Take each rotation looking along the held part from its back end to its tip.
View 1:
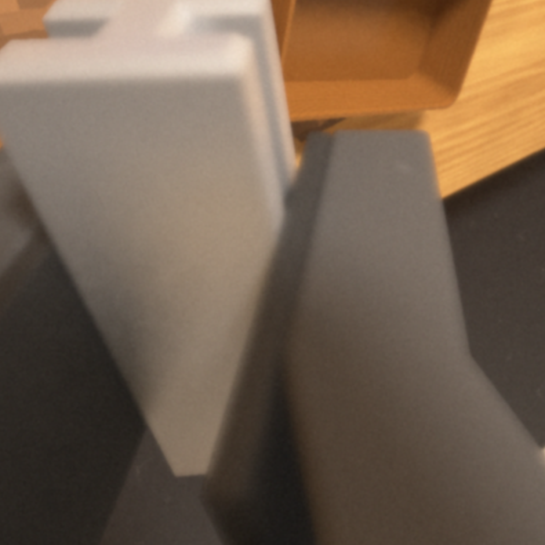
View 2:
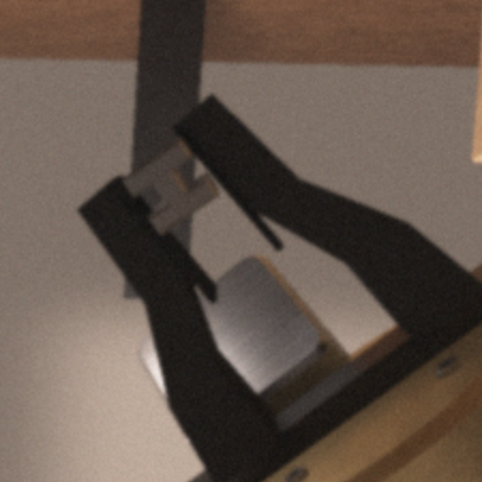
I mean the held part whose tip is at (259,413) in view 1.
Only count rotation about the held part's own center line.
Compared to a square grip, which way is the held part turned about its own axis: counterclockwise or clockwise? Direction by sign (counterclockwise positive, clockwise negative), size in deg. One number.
5.4

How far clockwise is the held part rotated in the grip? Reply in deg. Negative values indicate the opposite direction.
-5.4
